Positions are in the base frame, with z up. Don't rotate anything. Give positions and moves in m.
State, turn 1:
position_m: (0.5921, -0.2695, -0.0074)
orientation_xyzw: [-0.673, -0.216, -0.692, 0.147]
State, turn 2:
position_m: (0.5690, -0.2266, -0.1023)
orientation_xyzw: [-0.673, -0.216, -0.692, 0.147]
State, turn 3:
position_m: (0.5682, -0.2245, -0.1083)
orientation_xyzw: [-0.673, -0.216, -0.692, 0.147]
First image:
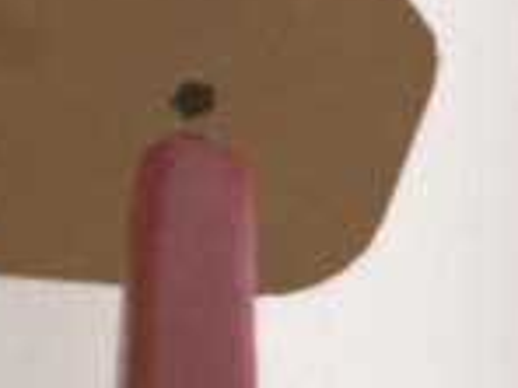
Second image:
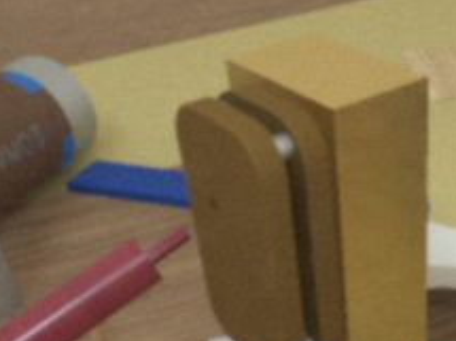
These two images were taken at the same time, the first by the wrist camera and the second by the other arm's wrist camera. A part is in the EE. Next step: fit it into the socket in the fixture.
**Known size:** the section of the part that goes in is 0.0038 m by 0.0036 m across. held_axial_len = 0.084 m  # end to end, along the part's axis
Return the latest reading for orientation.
[-0.673, -0.216, -0.692, 0.147]
